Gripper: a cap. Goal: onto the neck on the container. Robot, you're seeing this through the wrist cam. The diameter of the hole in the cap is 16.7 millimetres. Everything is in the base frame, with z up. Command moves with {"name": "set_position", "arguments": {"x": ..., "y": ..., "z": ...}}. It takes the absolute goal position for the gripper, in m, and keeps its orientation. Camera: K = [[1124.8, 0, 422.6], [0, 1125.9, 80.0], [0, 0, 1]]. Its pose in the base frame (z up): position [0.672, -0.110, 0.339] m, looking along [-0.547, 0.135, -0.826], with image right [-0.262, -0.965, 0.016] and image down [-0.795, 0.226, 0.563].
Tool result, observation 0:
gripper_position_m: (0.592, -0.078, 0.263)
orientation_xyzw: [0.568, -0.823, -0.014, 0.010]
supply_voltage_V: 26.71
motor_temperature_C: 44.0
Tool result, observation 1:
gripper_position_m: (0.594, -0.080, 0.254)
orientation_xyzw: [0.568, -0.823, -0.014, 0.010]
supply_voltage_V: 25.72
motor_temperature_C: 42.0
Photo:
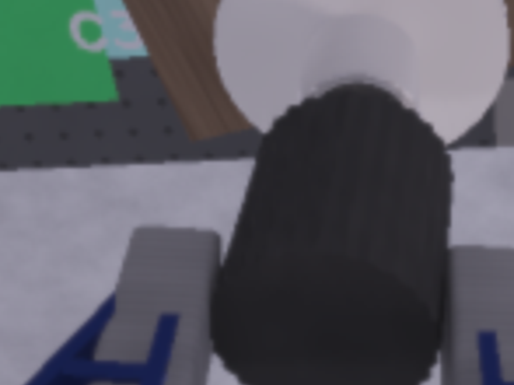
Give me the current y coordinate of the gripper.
-0.080 m
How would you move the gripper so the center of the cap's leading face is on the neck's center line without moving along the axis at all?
{"name": "set_position", "arguments": {"x": 0.594, "y": -0.080, "z": 0.254}}
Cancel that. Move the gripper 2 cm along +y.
{"name": "set_position", "arguments": {"x": 0.594, "y": -0.060, "z": 0.254}}
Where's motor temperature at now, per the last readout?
42.0 C
